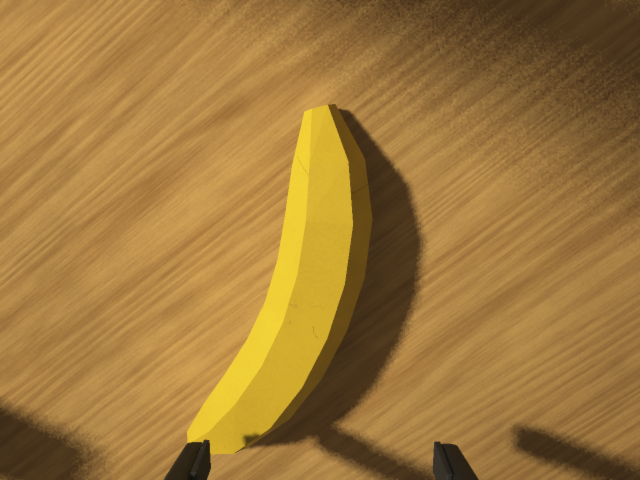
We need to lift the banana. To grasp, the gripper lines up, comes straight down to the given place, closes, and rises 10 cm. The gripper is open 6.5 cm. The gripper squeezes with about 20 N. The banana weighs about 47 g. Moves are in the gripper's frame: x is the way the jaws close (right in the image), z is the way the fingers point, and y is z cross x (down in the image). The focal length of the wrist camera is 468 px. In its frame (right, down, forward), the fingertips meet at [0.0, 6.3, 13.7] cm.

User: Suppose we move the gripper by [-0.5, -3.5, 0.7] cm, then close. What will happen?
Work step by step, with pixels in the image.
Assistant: Open fingertips: [194, 332] and [418, 333]
Their height above the table: 2.7 cm
Way in: clear.
Between the pads: nothing. They close 0.2 cm short of it.
Answer: The fingers miss it, and close on air.

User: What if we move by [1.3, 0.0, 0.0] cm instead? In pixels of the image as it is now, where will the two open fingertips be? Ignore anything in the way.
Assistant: [254, 453] and [477, 455]

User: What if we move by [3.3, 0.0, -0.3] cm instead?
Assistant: [322, 460] and [550, 462]
